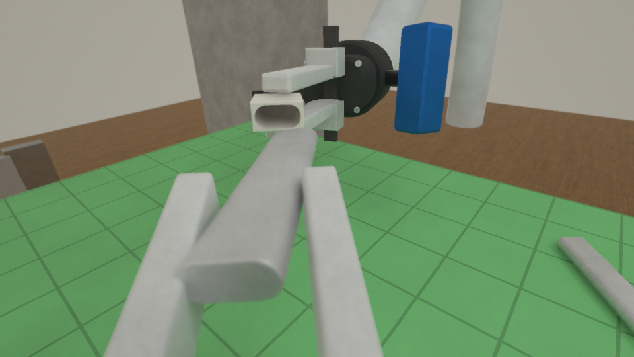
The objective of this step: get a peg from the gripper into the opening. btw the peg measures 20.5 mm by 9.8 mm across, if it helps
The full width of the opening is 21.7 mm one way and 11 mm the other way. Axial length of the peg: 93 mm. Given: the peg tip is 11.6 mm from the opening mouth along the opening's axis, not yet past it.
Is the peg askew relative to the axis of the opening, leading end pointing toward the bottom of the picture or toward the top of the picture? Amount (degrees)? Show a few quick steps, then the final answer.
Leading end at (295, 139)
50 mm back along its center line: (273, 184)
If it were straight, that would be at (301, 183)
The difference has a component of 1.0 px toward the bottom of the picture
At about 3.01 px/mm, that's 1.0 / 3.01 = 0.3 mm
Its rear end leans asin(0.3 / 50) = 0° that way
Answer: 0 deg

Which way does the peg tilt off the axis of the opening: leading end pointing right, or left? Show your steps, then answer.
Leading end at (295, 139)
50 mm back along its center line: (273, 184)
If it were straight, that would be at (301, 183)
The difference has a component of 27.6 px left
At about 3.3 px/mm, that's 27.6 / 3.3 = 8.4 mm
Its rear end leans asin(8.4 / 50) = 10° that way, so its leading end points right
Answer: Right

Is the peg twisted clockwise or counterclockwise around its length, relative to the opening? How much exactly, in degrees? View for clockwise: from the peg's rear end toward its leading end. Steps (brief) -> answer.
Across its leading end, its midline runs from (274, 141) to (316, 136)
Matched to the opening, that would run from (273, 138) to (316, 139)
So it's rolled about 6° counterclockwise
Answer: Counterclockwise, 6 deg

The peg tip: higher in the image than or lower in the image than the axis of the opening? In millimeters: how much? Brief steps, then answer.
Leading end at (295, 139), opening at (277, 116)
Gap along the axis ≈ 11.6 mm
Pushed straight in, it lands at (294, 132)
Its miss has a component of 16.0 px toward the bottom of the picture
Scale that way ≈ 2.08 px/mm
Offset = 16.0 / 2.08 = 7.7 mm
Answer: Lower, 7.7 mm

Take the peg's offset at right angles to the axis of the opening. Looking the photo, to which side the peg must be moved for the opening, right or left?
Left

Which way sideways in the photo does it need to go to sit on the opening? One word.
left

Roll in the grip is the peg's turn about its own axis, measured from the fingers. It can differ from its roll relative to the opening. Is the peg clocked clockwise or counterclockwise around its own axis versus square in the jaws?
Counterclockwise
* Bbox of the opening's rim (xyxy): [254, 104, 300, 128]
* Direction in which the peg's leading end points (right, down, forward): [0.07, -0.39, 0.92]
